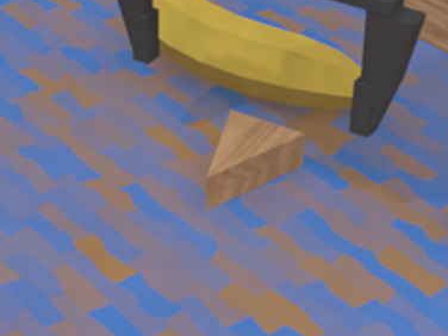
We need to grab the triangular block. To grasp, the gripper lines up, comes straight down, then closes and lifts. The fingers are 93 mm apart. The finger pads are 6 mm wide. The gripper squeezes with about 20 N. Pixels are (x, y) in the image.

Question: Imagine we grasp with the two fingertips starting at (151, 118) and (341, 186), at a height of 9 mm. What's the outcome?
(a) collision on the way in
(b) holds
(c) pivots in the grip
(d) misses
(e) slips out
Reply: b
